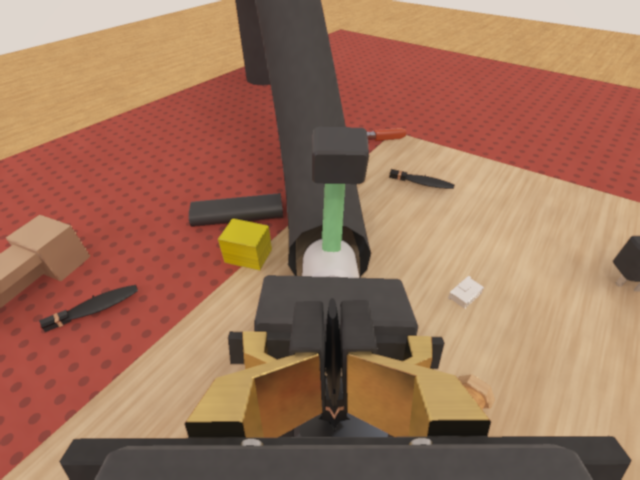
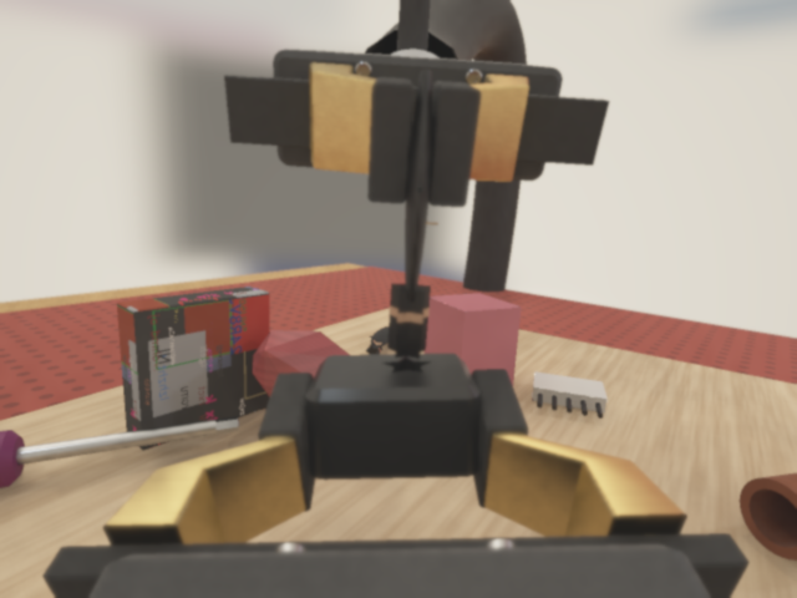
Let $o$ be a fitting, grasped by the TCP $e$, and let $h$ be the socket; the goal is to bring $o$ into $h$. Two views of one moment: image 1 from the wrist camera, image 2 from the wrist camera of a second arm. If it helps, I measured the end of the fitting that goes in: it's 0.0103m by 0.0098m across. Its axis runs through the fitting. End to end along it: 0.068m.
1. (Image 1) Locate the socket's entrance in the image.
[333, 413]

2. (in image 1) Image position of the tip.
[334, 416]

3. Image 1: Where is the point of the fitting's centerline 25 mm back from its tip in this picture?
[333, 384]

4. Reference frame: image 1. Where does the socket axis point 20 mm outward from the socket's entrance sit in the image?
[337, 393]

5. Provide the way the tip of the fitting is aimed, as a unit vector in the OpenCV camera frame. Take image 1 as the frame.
[0.04, 0.78, 0.62]

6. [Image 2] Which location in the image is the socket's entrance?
[406, 364]

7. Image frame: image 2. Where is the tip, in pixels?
[406, 352]

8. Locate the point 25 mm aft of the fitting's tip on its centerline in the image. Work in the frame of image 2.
[413, 259]

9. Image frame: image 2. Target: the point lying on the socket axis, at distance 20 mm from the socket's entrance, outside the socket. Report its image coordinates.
[405, 289]

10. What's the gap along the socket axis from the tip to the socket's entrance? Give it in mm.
2.8 mm

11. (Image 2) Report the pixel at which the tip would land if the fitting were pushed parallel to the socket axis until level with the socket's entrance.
[406, 362]

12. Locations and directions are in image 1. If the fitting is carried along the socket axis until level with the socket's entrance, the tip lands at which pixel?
[333, 418]

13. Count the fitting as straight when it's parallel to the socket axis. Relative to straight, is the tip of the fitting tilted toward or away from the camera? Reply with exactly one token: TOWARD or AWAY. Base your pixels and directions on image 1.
TOWARD

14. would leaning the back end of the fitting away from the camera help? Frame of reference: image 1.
no

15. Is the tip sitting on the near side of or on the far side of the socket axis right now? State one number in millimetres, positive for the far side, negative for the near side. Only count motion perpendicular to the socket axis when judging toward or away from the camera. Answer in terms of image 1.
-2.1

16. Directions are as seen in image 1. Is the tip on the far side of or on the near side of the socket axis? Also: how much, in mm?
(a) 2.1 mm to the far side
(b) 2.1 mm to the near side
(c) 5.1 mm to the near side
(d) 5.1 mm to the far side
b

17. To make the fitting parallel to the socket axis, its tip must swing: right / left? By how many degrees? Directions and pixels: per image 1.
Left, 5°

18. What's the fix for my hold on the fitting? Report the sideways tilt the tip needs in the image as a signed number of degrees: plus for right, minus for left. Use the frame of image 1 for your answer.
-5°
